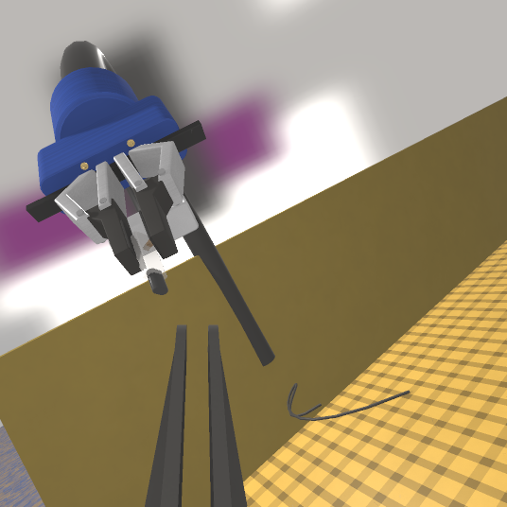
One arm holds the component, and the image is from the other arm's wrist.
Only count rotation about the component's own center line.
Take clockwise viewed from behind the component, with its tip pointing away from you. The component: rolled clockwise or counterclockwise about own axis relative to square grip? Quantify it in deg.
31° clockwise
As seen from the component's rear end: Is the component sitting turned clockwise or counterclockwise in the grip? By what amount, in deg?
31° clockwise
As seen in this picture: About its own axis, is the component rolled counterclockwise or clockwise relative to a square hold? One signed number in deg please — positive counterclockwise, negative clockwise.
31
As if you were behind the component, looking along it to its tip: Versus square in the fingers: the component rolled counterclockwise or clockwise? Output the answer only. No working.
Clockwise
